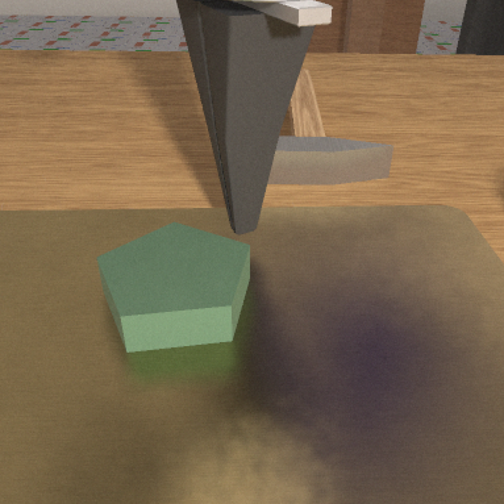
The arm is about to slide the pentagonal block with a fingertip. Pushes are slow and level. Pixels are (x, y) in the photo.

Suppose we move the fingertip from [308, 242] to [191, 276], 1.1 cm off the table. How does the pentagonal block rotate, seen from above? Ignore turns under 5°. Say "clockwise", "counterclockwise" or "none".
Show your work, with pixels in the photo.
In the photo, it goes mostly left.
The center of mass is at [177, 283].
The push's line passes through the center of mass.
Pushing left, through the center of mass, slides it with almost no turn.
Answer: none
